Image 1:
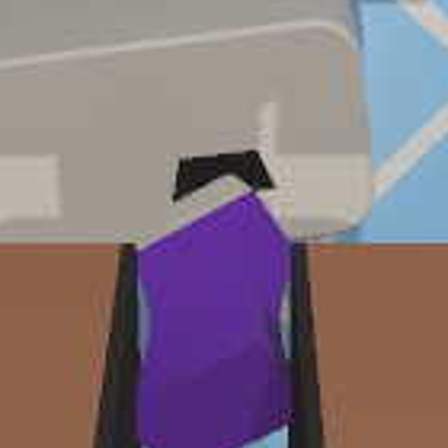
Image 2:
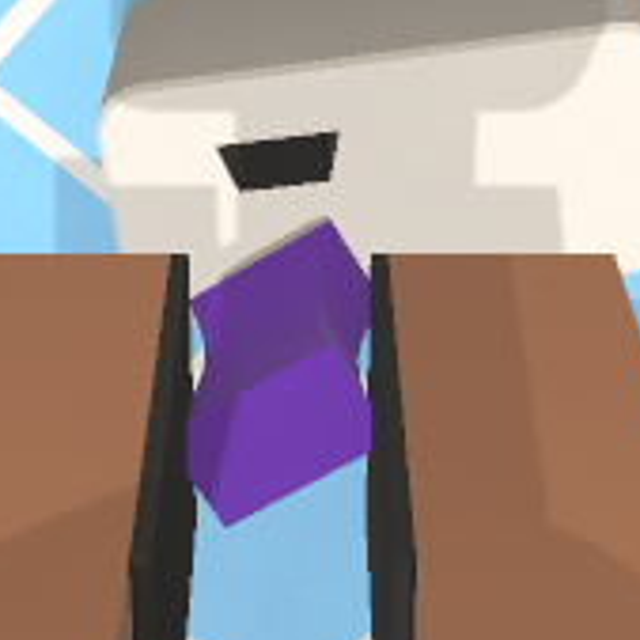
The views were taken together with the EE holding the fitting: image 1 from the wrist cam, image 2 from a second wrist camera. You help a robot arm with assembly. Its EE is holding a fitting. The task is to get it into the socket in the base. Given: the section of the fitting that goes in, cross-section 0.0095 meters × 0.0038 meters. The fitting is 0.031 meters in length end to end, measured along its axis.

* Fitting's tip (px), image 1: (213, 195)
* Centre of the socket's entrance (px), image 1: (221, 174)
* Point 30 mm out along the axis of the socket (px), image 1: (218, 330)
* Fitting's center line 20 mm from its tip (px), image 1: (214, 323)
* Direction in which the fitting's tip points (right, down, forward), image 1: [0.01, -0.53, 0.85]
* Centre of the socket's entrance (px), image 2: (280, 162)
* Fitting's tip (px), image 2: (287, 251)
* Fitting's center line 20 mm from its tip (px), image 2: (281, 360)
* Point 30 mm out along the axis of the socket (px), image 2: (276, 343)
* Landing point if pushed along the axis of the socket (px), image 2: (288, 193)
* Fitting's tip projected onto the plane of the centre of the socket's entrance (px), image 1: (214, 148)
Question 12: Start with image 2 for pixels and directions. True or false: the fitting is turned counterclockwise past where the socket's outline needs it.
True
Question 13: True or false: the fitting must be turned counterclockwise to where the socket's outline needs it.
False
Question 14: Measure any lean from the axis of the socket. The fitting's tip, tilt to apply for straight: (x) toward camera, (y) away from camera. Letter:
x
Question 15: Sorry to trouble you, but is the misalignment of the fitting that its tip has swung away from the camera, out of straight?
Yes
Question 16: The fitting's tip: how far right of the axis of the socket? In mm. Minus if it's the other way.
+0.7
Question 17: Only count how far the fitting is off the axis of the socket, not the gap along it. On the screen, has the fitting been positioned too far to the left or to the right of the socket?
It has been positioned too far to the right.
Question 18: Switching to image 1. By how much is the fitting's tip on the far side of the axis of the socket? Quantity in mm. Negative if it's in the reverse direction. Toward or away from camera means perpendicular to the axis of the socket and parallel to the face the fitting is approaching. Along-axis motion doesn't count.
-2.7
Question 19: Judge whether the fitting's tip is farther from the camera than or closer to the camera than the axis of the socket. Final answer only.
Closer
